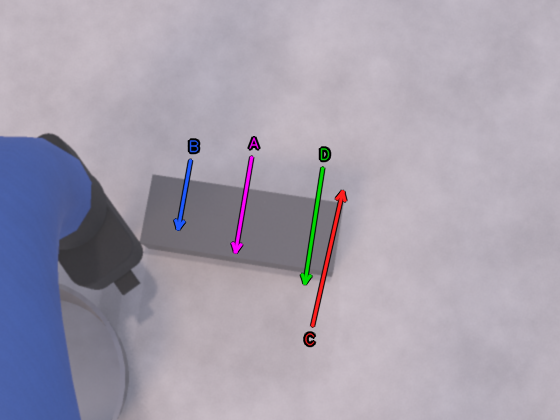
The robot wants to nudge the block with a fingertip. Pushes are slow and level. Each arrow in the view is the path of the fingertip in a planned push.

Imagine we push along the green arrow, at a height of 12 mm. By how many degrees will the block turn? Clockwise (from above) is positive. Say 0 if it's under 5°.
39
